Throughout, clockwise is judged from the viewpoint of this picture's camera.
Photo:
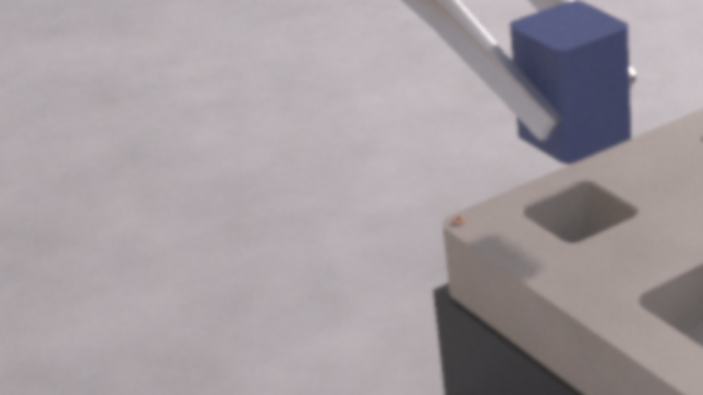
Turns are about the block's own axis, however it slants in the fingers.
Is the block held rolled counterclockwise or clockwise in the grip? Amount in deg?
9° clockwise
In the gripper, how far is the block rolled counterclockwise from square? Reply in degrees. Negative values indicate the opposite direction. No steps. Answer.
-9
